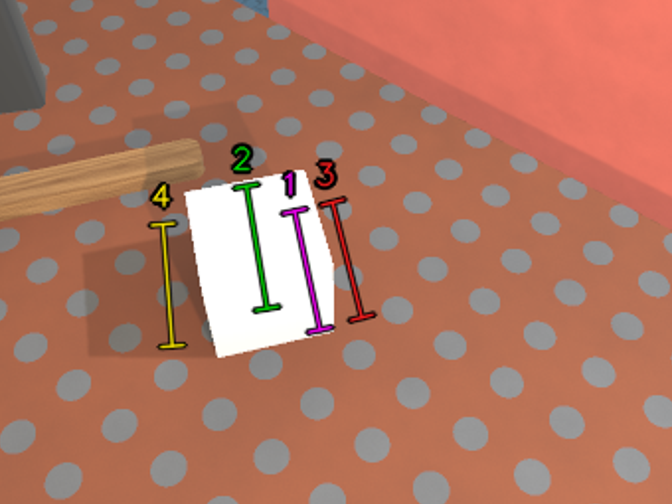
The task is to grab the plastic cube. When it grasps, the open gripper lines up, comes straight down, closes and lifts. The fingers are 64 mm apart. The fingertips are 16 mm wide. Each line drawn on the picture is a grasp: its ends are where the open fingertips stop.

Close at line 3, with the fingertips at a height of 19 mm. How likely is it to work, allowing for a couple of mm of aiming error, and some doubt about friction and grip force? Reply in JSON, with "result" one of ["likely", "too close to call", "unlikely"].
{"result": "unlikely"}
